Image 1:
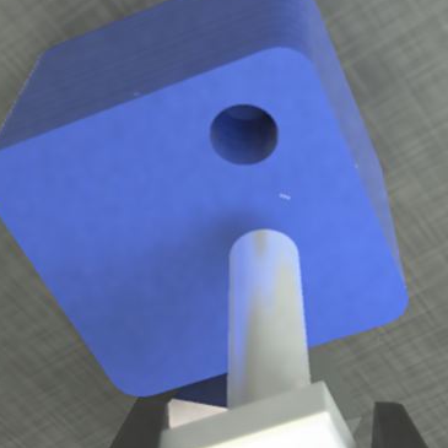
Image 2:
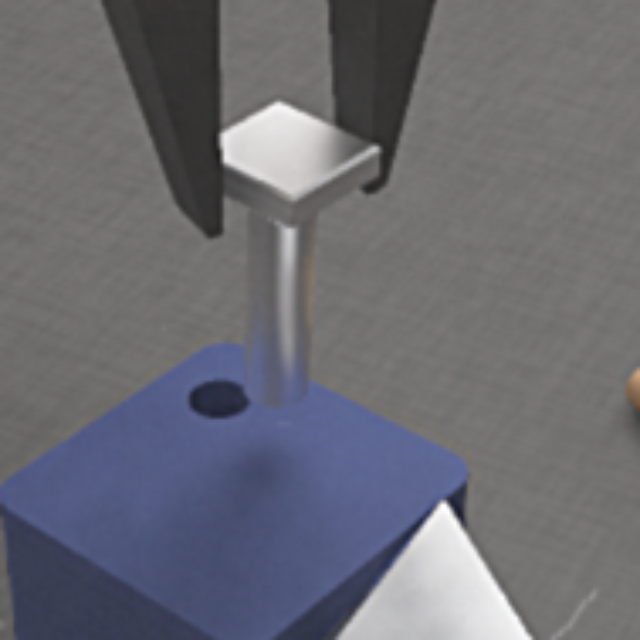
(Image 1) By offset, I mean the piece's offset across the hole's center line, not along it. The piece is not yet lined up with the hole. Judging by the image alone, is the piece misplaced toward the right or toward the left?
Toward the right
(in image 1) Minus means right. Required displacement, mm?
3 mm
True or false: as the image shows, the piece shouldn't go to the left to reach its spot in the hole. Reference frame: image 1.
False
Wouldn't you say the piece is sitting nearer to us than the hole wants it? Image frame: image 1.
No
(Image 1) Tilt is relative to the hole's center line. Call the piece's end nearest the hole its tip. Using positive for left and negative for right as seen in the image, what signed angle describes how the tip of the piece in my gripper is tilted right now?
2°
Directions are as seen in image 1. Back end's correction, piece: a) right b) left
b
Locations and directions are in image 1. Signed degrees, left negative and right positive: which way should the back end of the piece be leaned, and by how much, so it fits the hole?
-2°
